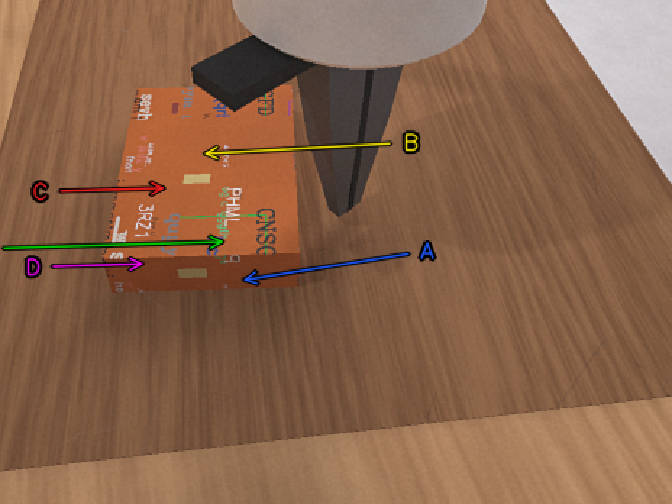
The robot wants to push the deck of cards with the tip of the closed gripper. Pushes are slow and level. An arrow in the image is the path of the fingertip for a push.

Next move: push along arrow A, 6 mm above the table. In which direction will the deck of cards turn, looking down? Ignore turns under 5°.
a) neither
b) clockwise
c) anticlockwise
b
